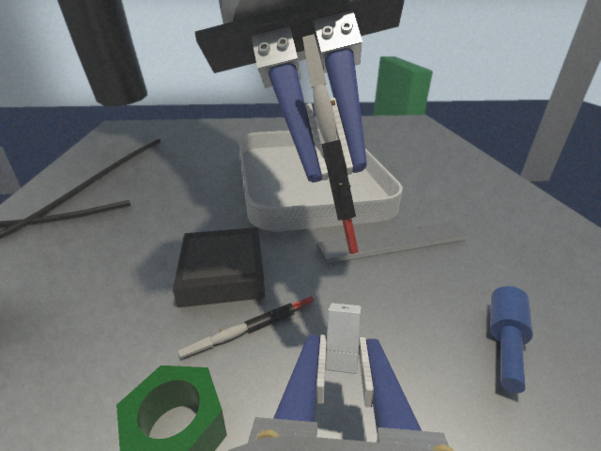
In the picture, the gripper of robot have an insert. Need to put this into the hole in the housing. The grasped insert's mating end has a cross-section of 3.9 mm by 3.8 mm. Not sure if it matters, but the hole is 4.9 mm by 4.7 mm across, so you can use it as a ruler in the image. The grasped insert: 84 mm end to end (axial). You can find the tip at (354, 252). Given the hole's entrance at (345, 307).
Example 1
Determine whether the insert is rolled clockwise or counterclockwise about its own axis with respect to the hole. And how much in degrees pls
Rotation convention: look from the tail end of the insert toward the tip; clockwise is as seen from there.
Can't tell exactly from this view: somewhere between 7.0° clockwise and 42.0° counterclockwise. A closer look or another angle would help.
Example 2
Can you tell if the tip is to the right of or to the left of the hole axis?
right
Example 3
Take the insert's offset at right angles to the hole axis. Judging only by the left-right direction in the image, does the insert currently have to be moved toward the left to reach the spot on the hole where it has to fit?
Yes
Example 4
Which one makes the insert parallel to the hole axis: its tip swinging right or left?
left
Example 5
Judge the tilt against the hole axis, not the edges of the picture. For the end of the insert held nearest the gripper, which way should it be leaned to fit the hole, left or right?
right
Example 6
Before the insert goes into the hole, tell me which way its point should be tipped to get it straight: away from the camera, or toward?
Toward
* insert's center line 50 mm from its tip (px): (328, 130)
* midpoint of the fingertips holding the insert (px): (337, 174)
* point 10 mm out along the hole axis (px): (346, 282)
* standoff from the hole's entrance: 22.4 mm
